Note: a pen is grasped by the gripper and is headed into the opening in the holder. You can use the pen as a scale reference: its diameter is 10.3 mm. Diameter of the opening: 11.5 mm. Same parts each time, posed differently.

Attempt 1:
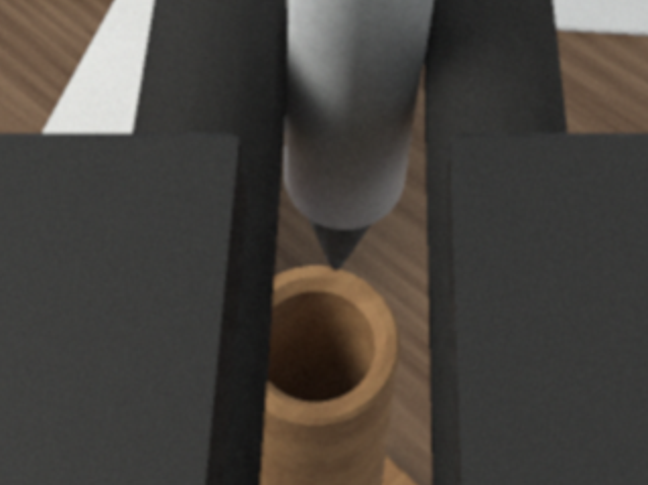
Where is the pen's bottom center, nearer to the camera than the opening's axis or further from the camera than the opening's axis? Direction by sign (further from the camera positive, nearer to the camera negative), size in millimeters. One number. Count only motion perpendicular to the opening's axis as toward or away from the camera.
2.2
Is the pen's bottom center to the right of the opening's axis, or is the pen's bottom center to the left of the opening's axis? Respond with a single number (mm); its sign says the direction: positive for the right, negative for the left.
1.3
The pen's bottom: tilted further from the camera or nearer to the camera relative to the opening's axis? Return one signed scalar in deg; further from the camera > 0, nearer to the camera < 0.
7
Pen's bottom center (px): (335, 265)
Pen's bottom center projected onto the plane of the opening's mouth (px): (331, 319)

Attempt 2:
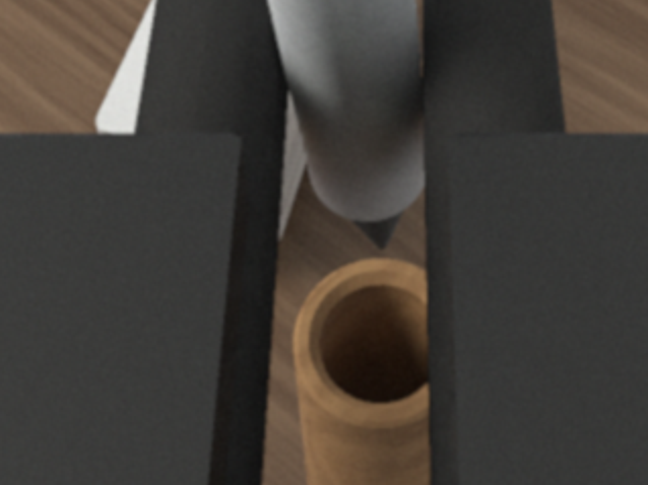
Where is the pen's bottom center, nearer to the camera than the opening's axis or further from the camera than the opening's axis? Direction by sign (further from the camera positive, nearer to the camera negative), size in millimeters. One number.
7.0
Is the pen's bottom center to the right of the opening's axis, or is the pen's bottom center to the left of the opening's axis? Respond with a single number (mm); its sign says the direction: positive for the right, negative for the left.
0.2
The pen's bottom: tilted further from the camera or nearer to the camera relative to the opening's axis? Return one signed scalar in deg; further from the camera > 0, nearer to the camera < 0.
7
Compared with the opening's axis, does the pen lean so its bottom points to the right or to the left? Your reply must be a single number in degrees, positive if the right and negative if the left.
3
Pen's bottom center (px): (381, 244)
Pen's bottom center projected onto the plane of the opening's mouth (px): (382, 267)

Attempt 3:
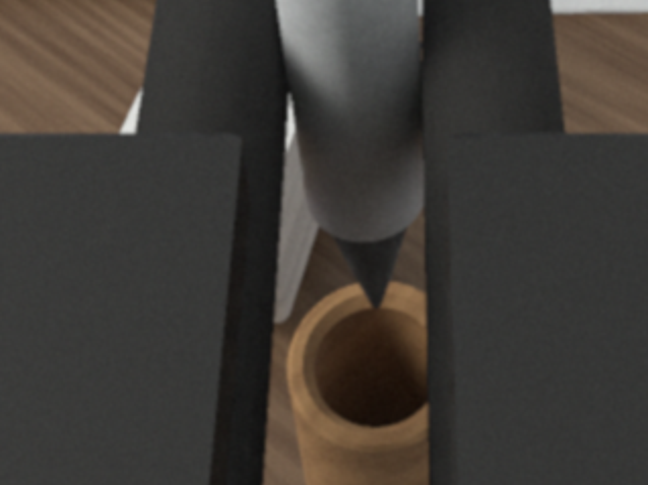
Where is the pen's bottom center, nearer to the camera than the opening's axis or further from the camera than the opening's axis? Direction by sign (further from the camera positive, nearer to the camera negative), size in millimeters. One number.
3.5
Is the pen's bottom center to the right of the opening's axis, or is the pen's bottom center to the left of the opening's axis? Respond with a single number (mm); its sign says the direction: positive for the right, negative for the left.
0.5
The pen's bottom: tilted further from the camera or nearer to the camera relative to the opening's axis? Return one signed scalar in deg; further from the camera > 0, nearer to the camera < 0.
0
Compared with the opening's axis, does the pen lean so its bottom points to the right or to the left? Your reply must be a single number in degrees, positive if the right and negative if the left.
0
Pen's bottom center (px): (376, 303)
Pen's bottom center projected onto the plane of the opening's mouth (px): (378, 323)
